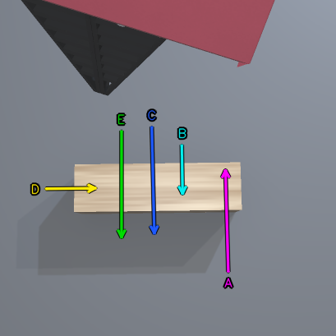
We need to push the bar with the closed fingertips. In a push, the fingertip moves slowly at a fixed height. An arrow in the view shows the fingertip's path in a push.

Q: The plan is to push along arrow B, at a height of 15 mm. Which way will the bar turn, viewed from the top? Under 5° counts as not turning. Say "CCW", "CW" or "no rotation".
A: CW

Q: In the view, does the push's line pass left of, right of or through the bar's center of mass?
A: Right of it

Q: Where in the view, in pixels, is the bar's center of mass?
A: (158, 189)

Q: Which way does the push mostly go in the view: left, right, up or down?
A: down

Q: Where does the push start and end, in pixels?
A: From (181, 145) to (182, 193)
